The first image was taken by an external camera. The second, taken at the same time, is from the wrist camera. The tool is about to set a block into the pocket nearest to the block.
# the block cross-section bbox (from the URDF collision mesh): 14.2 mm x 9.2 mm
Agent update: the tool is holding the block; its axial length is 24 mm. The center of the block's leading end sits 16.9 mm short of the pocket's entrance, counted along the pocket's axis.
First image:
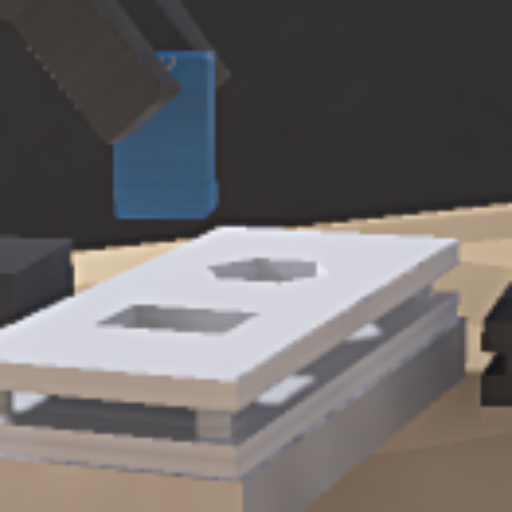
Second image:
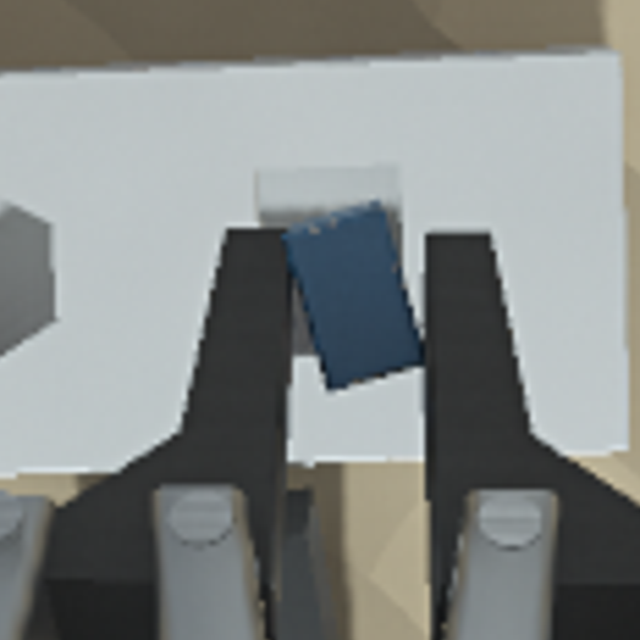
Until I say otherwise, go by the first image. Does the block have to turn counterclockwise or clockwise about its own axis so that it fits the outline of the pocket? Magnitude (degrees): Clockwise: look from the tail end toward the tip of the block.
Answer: clockwise, 14.0°

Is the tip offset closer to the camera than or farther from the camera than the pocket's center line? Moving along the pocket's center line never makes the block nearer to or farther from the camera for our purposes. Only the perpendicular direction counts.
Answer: closer

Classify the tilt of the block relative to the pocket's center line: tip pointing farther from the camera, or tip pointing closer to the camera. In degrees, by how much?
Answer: 0.0°

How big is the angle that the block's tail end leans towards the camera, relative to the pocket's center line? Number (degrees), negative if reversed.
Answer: 0.0

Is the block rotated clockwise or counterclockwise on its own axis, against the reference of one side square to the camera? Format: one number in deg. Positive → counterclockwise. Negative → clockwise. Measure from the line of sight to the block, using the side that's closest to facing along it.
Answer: -8.4

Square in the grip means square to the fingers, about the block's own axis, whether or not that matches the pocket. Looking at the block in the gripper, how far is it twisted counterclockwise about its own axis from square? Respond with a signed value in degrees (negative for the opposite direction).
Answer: 16.7
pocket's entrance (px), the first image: (176, 318)
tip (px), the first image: (165, 213)
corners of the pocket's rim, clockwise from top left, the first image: (92, 325), (133, 304), (260, 313), (222, 334)
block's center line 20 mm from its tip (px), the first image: (164, 82)
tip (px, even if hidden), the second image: (356, 278)
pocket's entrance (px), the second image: (331, 262)
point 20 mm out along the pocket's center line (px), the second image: (327, 276)
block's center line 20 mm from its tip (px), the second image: (355, 296)
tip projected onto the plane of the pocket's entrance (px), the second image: (356, 265)
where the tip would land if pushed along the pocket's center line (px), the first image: (166, 322)

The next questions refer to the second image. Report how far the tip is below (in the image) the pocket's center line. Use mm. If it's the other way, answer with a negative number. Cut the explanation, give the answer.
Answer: 0.4
